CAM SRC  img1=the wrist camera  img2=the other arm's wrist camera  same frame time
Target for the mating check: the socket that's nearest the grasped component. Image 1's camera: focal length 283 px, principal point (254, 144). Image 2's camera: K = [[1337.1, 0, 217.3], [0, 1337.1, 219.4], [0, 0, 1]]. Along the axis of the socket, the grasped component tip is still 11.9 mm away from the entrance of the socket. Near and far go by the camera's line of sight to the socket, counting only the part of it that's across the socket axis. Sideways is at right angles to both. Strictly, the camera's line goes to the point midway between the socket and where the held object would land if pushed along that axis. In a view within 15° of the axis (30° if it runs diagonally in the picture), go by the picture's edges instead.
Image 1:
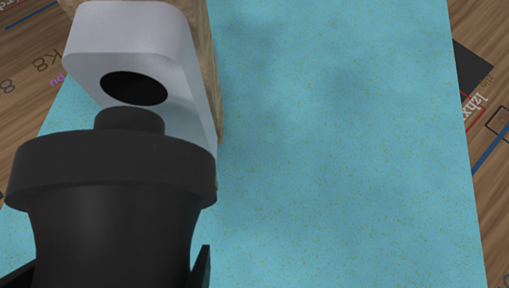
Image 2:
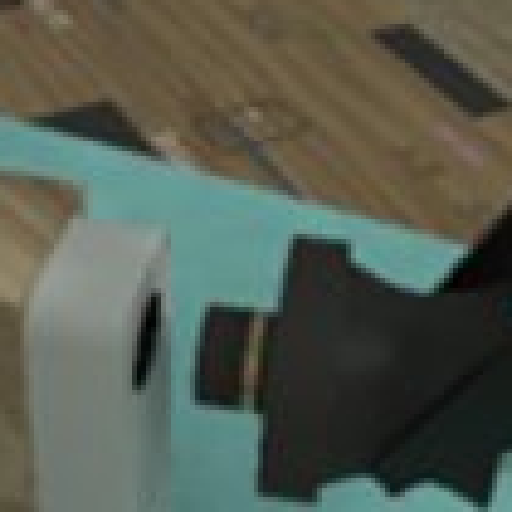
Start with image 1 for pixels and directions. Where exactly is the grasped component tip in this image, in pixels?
(131, 121)
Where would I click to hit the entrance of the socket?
(135, 90)
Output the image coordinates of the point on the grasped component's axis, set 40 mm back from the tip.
(121, 245)
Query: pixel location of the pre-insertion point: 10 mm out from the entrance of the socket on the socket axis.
(131, 115)
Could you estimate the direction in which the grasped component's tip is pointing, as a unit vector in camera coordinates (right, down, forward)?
[-0.09, -0.92, 0.37]
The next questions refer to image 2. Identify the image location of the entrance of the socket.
(147, 341)
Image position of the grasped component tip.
(201, 353)
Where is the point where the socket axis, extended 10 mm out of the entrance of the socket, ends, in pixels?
(192, 350)
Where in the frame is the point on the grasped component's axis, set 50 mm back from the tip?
(437, 386)
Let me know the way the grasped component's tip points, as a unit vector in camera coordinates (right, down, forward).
[-0.98, -0.13, 0.12]
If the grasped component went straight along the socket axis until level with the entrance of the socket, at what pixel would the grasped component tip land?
(147, 342)
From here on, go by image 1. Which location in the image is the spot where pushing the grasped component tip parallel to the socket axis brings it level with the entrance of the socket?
(136, 91)
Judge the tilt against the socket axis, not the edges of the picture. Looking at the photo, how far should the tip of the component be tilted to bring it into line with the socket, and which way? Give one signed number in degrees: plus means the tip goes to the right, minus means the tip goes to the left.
4°
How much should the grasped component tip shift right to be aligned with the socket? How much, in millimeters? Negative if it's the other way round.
-0.5
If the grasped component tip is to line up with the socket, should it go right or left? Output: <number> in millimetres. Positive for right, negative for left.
-0.5
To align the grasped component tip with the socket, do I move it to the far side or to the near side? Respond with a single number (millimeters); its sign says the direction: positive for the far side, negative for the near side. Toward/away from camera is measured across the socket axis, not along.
-0.4
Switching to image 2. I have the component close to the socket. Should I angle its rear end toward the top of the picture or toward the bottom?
Bottom
